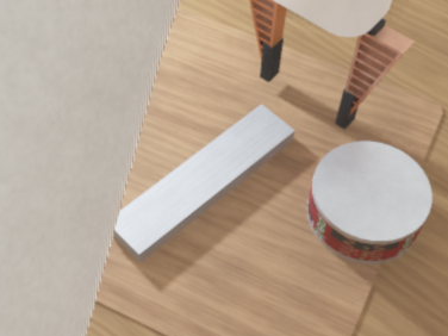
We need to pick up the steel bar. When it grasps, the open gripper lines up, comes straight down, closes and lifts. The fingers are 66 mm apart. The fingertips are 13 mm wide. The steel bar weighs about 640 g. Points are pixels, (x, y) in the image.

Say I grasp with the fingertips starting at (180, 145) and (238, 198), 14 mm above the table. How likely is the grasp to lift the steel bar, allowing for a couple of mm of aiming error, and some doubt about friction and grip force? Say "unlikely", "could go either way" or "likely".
could go either way
